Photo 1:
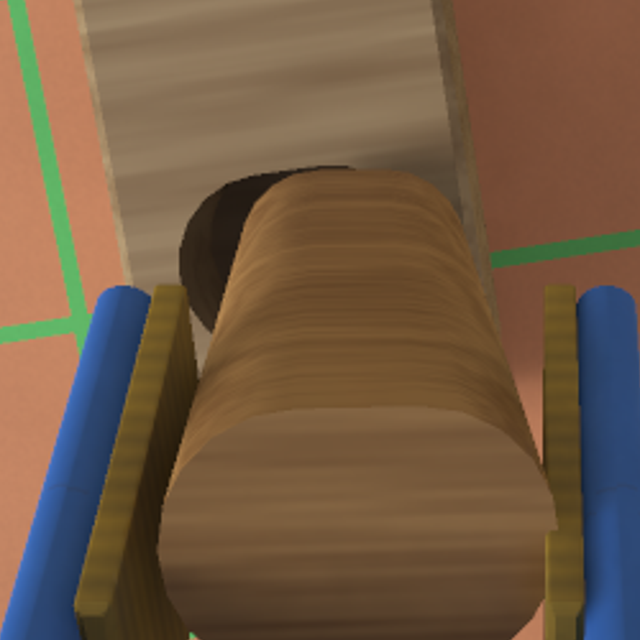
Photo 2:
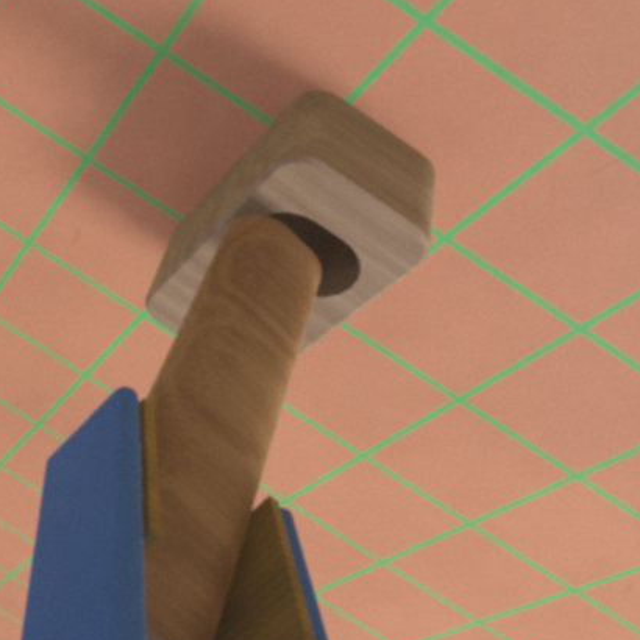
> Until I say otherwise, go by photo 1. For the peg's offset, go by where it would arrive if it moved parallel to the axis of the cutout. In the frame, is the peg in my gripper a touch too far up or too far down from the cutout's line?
up

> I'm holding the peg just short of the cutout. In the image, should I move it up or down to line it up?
down

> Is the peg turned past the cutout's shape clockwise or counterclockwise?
clockwise

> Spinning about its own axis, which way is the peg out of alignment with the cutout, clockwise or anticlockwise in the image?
It's out clockwise.

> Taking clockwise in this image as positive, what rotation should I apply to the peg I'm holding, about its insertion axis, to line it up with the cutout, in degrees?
-8°

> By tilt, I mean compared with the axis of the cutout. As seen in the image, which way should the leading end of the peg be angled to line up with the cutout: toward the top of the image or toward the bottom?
bottom

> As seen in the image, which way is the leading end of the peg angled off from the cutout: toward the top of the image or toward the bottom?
top

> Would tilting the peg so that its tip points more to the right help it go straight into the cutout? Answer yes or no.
yes

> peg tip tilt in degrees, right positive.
-5

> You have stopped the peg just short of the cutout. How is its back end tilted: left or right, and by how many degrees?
Right, 5°

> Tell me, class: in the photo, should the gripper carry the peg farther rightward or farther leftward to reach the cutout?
It should carry it farther leftward.

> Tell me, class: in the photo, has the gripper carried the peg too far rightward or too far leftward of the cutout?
It has carried it too far rightward.

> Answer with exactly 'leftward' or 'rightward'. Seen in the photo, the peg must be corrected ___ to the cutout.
leftward
